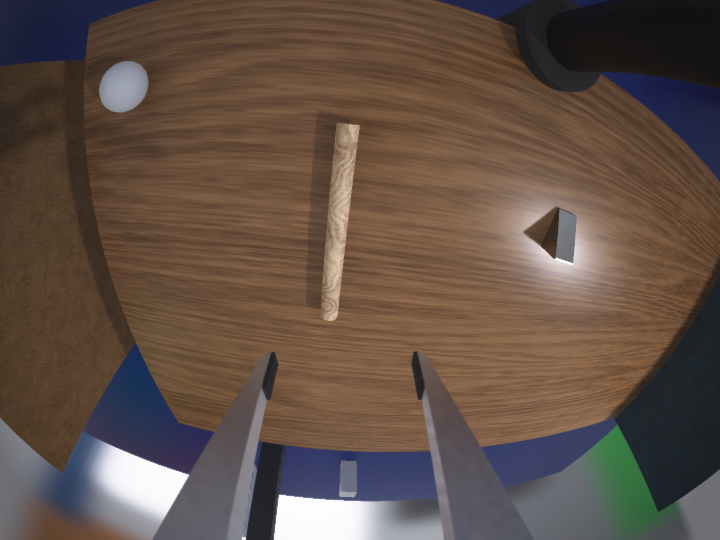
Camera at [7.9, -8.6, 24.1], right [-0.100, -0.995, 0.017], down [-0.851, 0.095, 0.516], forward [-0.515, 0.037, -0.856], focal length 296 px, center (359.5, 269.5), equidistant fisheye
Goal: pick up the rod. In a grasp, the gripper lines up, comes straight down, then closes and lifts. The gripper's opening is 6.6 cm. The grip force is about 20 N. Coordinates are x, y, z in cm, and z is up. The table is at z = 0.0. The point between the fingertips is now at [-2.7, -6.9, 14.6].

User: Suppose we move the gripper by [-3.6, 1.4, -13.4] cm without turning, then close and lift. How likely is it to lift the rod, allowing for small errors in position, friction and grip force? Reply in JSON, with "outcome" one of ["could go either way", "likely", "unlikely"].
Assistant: {"outcome": "could go either way"}
